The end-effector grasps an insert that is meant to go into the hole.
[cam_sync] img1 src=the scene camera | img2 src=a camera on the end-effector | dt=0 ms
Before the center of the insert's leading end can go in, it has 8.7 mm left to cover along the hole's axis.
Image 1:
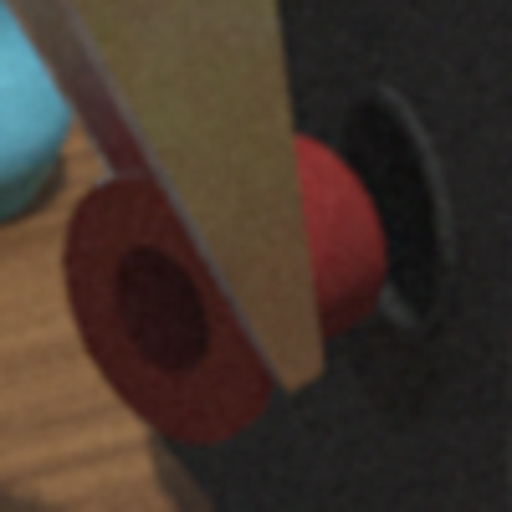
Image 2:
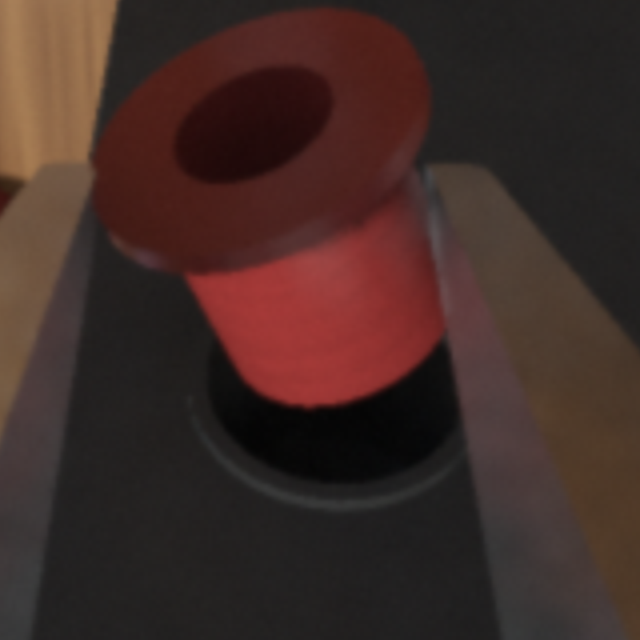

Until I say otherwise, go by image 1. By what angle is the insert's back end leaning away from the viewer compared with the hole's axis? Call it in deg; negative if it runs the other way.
-18.2
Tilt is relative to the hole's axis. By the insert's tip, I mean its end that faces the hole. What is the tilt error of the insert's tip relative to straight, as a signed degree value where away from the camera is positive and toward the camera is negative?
+18.2°
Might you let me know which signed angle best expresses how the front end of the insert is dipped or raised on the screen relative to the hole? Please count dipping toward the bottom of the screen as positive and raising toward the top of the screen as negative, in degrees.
-11.6°
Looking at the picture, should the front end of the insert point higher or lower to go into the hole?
lower
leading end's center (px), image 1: (310, 230)
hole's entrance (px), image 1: (388, 213)
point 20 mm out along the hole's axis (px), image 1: (209, 255)
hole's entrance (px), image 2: (336, 374)
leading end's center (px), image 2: (342, 305)
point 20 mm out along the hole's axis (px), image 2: (345, 207)
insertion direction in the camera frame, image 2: [-0.02, 0.83, 0.56]
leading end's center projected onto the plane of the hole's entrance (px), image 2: (338, 374)
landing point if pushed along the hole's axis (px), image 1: (387, 212)
